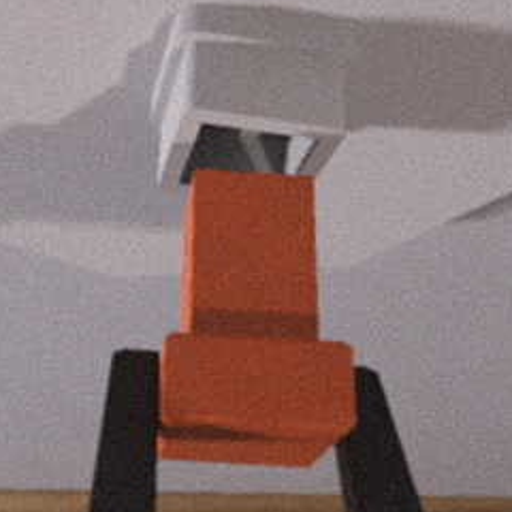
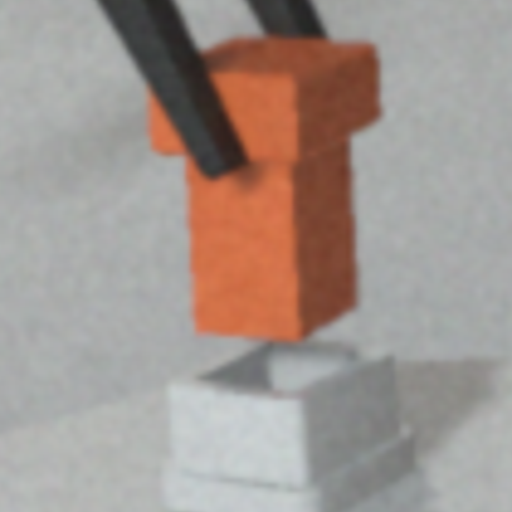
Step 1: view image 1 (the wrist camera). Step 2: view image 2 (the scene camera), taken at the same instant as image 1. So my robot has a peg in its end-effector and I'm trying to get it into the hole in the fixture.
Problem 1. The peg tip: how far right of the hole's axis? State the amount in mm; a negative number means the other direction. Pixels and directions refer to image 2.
0.1
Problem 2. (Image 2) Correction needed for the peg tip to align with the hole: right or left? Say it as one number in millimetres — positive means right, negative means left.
-0.1
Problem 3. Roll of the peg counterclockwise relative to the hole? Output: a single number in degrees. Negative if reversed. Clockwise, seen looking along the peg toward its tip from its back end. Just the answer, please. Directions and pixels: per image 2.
7
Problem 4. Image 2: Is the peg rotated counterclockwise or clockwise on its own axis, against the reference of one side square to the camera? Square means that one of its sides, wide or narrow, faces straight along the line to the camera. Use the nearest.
clockwise
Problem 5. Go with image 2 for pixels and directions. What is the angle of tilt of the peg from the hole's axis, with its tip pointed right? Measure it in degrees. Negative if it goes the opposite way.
-1
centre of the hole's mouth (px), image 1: [245, 162]
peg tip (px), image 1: [245, 199]
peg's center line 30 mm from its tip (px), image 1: [245, 382]
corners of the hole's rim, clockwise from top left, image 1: [201, 122], [320, 139], [283, 197], [178, 183]
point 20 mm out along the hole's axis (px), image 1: [242, 275]
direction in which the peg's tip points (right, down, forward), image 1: [0.05, -0.93, 0.37]
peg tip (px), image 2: [277, 321]
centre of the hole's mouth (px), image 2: [280, 366]
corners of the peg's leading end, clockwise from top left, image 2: [194, 334], [256, 300], [359, 308], [299, 343]
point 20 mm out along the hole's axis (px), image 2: [270, 233]
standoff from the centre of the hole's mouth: 6.8 mm
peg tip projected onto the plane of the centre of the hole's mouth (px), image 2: [281, 366]
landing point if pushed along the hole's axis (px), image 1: [245, 162]
